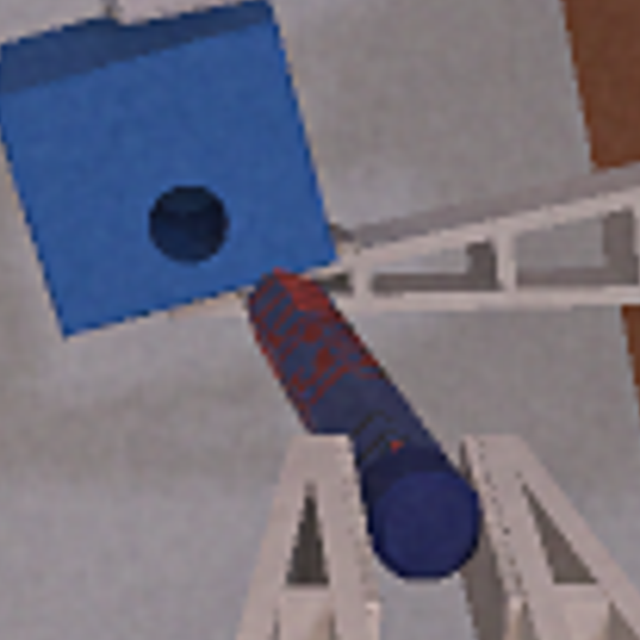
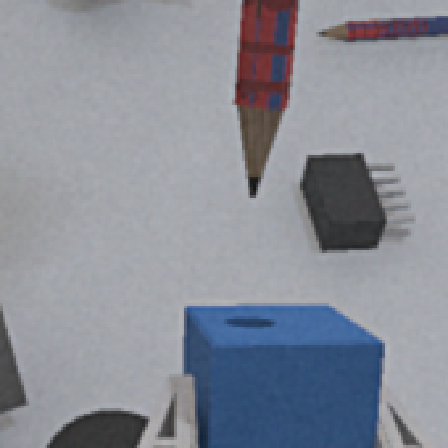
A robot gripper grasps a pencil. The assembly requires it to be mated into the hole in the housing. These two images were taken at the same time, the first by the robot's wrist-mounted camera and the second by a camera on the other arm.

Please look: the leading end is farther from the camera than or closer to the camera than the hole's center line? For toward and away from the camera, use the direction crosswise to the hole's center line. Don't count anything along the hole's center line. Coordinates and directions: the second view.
closer

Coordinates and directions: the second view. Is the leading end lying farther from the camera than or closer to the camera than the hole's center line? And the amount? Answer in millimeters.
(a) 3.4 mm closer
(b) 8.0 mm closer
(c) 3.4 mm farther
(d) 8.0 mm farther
b

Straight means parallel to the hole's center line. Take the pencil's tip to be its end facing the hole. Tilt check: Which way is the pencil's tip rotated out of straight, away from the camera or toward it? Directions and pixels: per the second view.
The tip is rotated 5.0° away from the camera.

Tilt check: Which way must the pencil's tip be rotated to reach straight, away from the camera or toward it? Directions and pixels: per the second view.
The tip must be rotated 5.0° toward the camera.

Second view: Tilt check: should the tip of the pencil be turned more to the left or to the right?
right

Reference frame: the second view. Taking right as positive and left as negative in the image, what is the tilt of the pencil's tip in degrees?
-3.3°

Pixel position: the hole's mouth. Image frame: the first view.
(188, 224)

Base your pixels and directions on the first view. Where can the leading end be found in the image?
(265, 278)

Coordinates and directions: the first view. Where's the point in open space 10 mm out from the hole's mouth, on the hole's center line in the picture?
(191, 247)

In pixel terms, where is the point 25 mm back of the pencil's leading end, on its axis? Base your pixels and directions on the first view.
(300, 331)

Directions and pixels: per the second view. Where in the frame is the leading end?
(252, 197)

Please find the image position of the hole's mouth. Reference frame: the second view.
(249, 322)

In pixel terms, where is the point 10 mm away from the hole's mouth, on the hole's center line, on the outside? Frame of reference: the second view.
(252, 269)

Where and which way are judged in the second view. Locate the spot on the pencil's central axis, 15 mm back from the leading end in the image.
(260, 106)

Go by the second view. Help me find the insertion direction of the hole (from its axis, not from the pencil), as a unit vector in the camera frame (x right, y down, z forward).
[-0.02, 0.94, 0.34]

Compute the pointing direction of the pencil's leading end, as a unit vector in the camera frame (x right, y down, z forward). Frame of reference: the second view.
[-0.07, 0.90, 0.42]

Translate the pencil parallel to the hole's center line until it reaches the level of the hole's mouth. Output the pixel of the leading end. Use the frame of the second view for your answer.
(247, 330)

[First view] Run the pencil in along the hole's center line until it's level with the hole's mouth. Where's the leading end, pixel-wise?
(253, 223)

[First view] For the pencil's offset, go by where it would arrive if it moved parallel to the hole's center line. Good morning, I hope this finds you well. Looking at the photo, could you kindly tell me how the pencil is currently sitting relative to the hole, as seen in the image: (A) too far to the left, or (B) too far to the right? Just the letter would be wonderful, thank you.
B

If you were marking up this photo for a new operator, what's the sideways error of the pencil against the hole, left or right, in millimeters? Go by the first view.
Right, 7.9 mm
